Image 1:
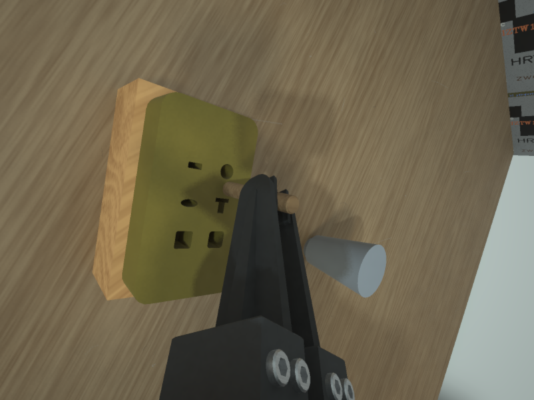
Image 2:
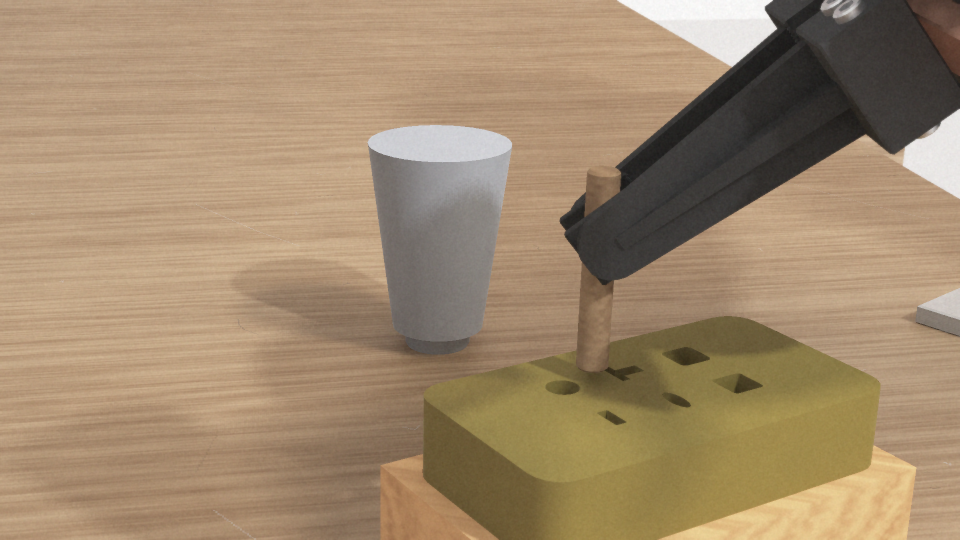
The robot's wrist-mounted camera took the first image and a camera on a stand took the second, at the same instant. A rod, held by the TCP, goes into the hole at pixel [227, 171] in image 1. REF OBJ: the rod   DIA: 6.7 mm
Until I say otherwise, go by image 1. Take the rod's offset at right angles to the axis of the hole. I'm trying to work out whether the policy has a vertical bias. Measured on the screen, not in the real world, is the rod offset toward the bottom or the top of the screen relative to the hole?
Bottom

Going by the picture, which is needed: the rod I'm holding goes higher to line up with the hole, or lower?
higher

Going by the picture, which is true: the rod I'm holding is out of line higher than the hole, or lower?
lower
